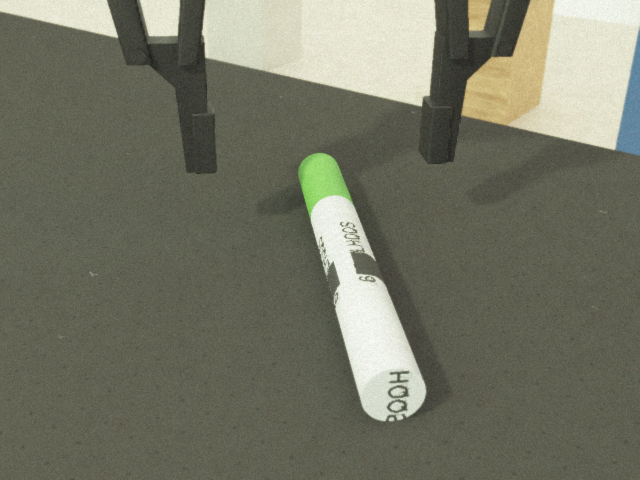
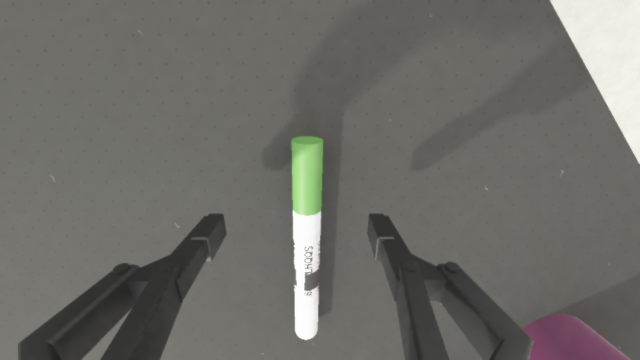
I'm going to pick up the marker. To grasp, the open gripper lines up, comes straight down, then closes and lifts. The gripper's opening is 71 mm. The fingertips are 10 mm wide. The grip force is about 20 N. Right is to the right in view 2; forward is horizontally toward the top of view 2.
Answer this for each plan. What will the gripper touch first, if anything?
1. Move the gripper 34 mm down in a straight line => The table
